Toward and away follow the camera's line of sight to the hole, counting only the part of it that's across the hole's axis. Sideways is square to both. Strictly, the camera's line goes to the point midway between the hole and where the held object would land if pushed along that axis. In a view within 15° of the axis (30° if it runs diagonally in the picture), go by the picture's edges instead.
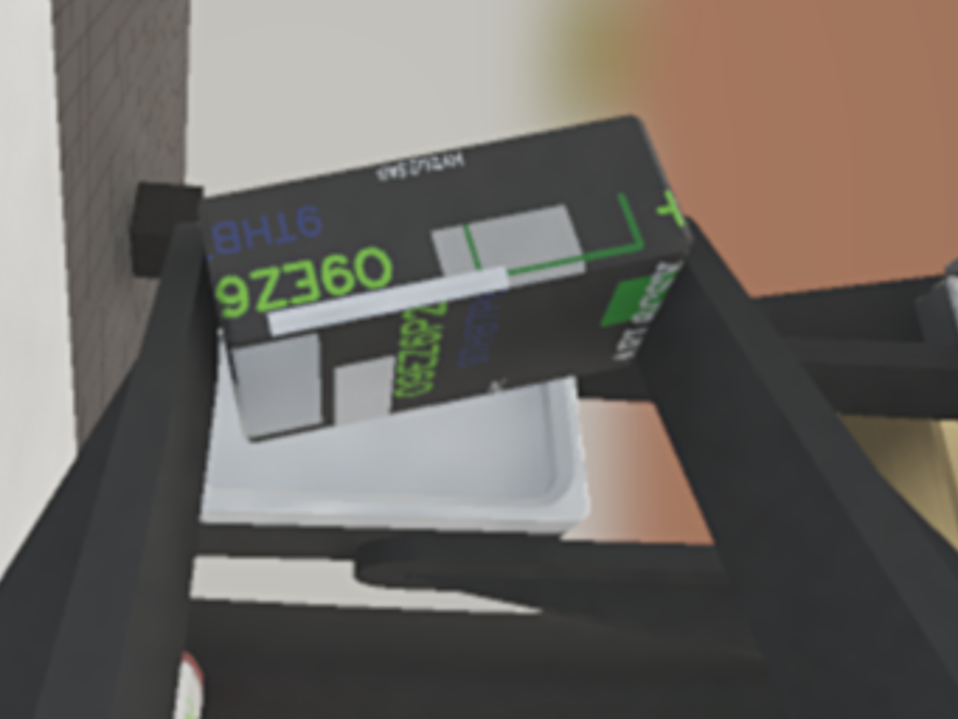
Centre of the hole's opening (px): [376, 410]
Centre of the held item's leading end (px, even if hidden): [423, 344]
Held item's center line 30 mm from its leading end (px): [440, 229]
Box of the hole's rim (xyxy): [186, 327, 565, 495]
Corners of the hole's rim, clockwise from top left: [192, 327], [548, 344], [565, 495], [186, 483]
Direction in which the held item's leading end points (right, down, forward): [0.03, 0.49, 0.87]
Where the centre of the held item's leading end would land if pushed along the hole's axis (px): [375, 431]
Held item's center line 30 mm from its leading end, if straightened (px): [485, 233]

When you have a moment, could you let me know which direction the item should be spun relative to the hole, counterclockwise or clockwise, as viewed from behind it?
Clockwise

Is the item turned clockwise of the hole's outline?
No.

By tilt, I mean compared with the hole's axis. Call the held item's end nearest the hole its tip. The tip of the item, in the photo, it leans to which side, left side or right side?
right

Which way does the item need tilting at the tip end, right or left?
Left

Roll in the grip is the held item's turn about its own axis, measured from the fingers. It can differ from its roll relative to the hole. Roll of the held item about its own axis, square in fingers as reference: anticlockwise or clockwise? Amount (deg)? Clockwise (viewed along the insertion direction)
Anticlockwise, 12°

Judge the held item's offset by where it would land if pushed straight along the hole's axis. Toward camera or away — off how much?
3 mm toward the camera.

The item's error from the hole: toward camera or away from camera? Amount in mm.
Toward camera, 3 mm.
